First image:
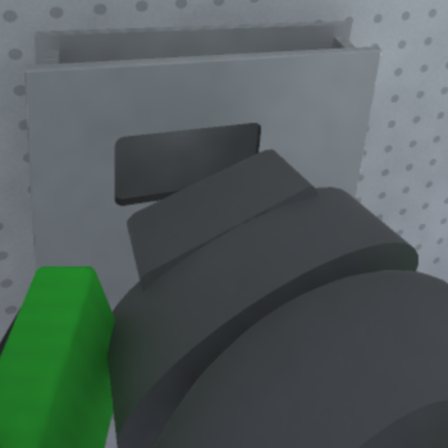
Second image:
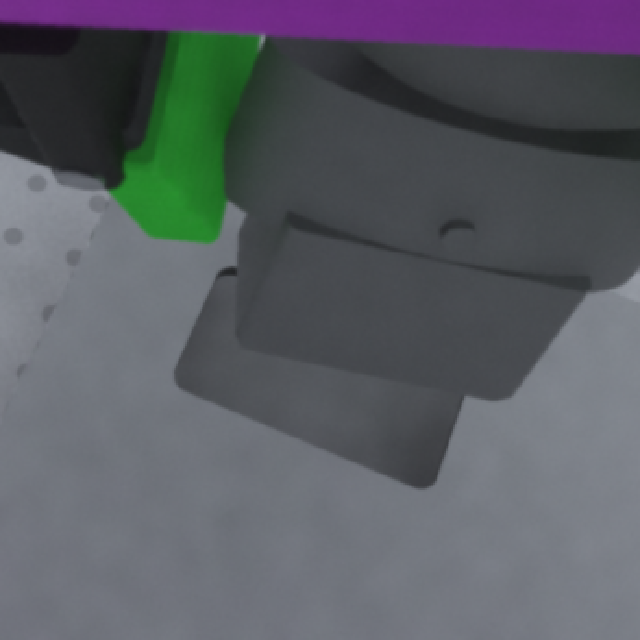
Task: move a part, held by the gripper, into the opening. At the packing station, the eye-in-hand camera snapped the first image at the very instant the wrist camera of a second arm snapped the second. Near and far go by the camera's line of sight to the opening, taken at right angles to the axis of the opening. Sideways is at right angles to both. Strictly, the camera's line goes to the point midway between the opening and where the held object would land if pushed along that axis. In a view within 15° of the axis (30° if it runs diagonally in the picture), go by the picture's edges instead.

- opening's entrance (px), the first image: (190, 163)
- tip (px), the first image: (213, 214)
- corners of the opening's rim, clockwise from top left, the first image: (114, 137), (262, 121), (255, 185), (114, 207)
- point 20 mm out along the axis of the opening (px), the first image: (206, 229)
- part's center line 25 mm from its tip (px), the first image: (258, 290)
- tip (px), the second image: (368, 319)
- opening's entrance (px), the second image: (323, 373)
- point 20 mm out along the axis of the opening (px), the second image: (356, 299)
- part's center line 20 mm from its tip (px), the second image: (437, 198)
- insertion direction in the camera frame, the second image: [-0.03, 0.49, 0.87]
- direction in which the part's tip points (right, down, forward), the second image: [-0.20, 0.66, 0.73]
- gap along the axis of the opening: 16.6 mm
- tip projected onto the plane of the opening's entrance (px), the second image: (339, 379)
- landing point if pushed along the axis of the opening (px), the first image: (199, 161)

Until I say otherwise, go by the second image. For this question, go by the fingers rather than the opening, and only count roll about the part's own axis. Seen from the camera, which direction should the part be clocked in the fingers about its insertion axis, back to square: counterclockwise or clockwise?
clockwise

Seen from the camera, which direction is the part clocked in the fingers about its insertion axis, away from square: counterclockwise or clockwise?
counterclockwise

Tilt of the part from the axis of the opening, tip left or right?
left

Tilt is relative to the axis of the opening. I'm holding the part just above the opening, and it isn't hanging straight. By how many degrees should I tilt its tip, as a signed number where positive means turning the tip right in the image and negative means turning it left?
2.8°

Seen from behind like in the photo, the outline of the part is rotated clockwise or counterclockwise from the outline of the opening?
counterclockwise

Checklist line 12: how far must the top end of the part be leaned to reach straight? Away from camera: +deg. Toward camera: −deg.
-15.7°

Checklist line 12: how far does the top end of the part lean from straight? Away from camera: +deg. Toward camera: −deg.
15.7°

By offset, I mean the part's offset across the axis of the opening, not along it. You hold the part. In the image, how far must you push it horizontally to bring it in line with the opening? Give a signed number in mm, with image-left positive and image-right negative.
+2.0 mm

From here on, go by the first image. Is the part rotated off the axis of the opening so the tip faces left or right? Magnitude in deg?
7.5 degrees left

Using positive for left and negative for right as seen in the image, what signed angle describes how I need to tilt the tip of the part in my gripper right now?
-7.5°
